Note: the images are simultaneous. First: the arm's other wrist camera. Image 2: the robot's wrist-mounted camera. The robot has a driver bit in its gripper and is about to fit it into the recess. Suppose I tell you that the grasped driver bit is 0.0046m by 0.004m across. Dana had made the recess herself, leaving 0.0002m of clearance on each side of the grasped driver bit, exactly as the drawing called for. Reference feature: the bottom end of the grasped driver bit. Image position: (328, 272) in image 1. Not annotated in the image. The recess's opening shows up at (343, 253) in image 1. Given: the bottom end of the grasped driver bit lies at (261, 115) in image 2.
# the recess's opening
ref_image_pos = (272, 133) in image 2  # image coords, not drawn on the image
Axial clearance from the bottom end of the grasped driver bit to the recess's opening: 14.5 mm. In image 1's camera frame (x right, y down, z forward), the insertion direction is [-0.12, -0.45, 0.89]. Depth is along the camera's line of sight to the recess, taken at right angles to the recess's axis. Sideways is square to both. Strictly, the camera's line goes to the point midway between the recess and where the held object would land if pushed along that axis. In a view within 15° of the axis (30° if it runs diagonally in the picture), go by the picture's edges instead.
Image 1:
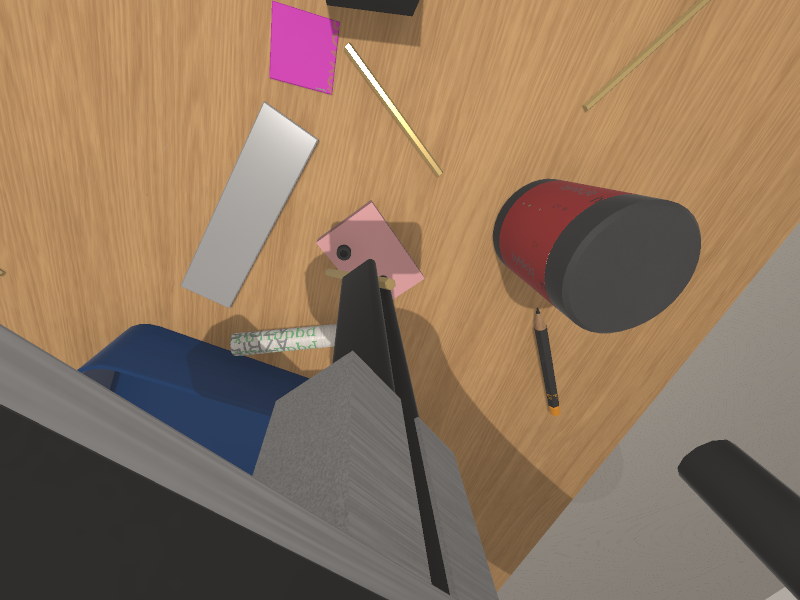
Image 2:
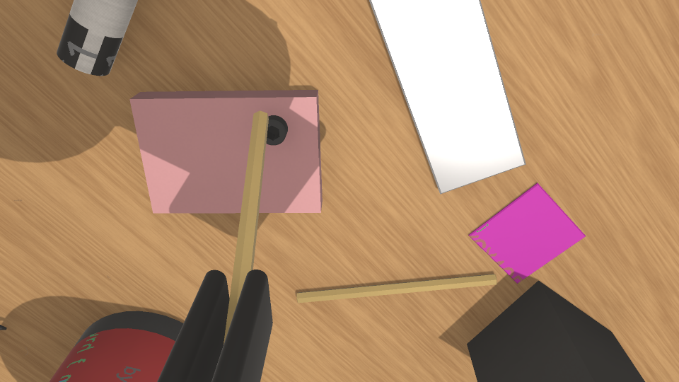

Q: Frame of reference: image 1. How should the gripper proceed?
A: Tilt the driver bit's back end 17° to the left and 22° further from the camera, pivoting on its tip. Move the driver bit 6.7 mm to the right and 7.8 mm nearer to the camera. Then push it straight in.
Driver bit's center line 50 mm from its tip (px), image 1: (360, 278)
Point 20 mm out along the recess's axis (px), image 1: (342, 265)
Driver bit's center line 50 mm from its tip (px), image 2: (242, 273)
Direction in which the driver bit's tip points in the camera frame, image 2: [-0.01, -0.80, 0.60]
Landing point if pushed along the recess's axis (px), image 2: (269, 101)
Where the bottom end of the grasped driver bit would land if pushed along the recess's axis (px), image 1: (330, 263)
